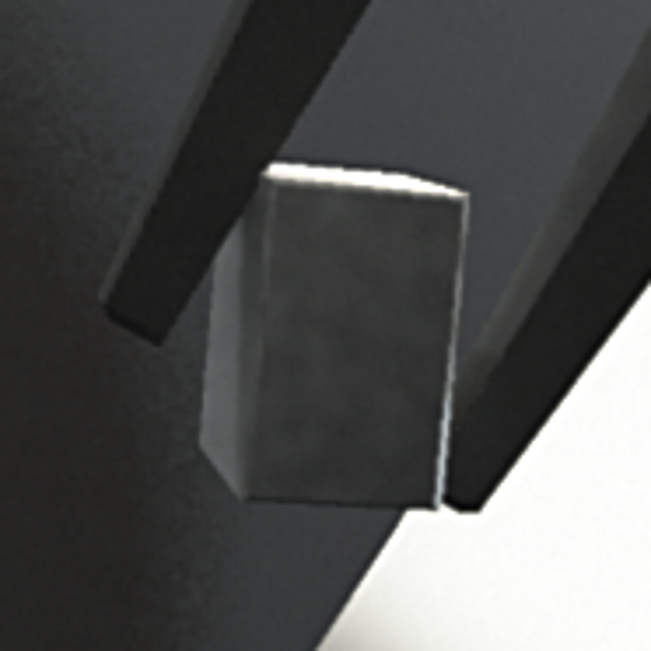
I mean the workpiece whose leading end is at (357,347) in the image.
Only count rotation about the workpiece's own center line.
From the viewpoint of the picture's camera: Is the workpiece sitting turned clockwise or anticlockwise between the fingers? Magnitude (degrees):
25 deg anticlockwise
